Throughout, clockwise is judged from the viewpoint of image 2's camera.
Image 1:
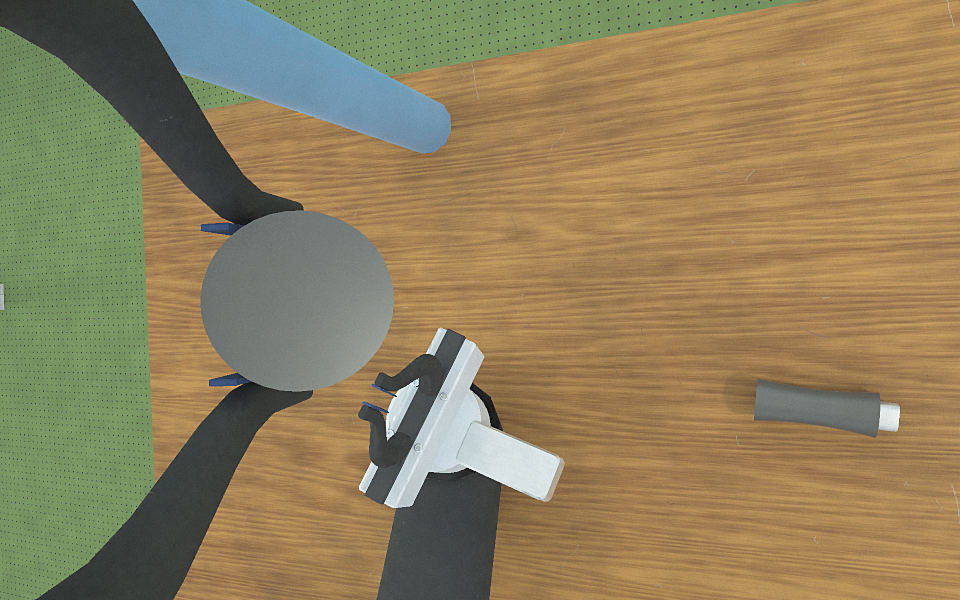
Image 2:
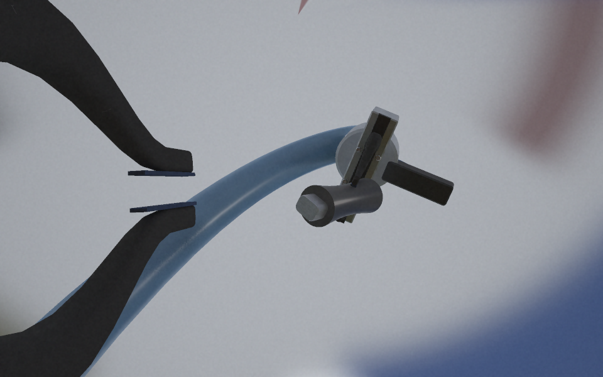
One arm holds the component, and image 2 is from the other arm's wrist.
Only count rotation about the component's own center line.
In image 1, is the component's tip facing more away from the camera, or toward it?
away
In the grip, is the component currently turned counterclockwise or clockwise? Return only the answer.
clockwise
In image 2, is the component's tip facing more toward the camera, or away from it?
toward
